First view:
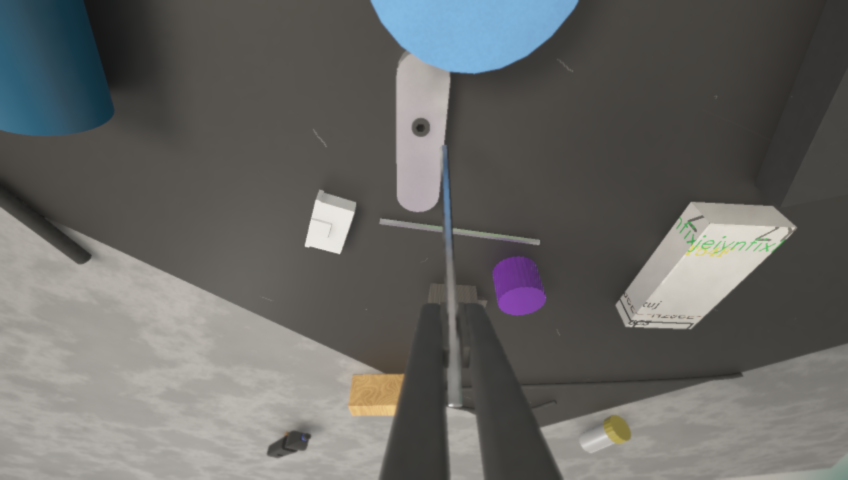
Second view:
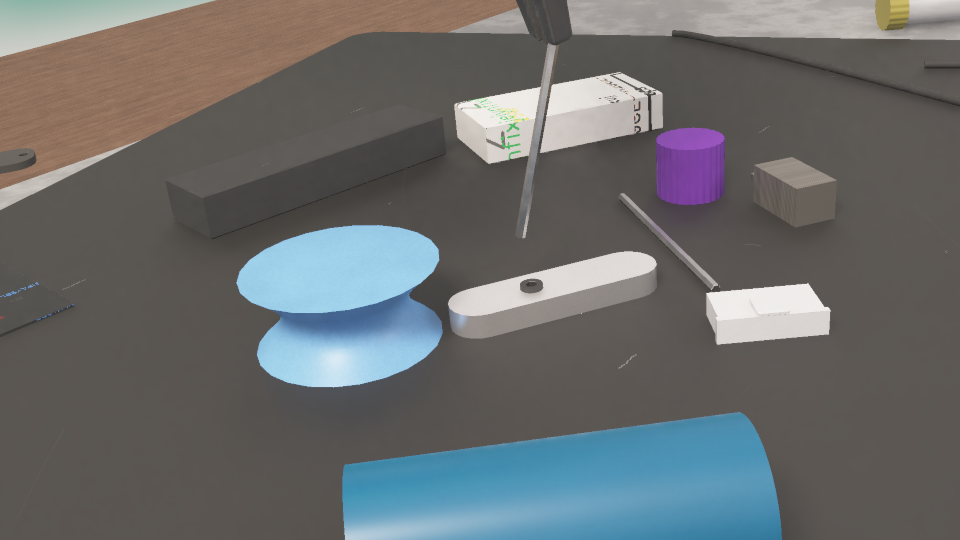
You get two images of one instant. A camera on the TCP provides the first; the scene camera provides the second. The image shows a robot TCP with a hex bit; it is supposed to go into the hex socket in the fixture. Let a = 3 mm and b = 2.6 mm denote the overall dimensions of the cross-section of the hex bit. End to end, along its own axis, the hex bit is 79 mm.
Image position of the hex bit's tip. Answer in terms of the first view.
x=444, y=147
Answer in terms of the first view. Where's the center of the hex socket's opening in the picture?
x=420, y=128
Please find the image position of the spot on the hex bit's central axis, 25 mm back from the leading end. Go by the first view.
x=446, y=208
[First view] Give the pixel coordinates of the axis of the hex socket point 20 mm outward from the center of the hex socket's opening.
x=420, y=158
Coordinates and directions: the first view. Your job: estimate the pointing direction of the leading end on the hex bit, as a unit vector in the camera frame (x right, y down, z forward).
[0.00, -0.86, 0.52]
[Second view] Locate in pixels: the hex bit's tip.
x=519, y=237
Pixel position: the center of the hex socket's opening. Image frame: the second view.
x=531, y=283
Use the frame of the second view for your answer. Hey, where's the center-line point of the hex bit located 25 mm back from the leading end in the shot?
x=534, y=153
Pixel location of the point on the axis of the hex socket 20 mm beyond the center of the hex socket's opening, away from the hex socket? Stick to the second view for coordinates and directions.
x=526, y=219
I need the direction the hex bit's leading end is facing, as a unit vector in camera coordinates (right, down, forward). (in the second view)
[-0.15, 0.93, 0.33]
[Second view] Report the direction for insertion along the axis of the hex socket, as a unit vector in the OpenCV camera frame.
[0.09, 0.90, 0.43]
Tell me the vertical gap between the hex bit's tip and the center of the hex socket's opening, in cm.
1.1
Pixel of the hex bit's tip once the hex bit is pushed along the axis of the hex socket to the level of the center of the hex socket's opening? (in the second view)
x=522, y=272
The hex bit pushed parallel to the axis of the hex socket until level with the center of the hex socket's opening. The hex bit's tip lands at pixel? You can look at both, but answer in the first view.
x=442, y=131
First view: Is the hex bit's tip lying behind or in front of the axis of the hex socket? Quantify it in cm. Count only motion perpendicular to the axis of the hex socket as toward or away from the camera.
0.1 cm behind
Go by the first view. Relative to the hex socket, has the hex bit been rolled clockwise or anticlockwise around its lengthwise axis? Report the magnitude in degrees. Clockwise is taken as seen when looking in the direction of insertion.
Unclear from this view: probably between 21° clockwise and 7° anticlockwise. A closer look or another angle would help.
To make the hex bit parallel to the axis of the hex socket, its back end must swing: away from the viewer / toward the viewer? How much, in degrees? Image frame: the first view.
15° toward
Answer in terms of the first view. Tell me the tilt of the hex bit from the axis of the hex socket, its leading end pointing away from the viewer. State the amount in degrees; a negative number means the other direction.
-15
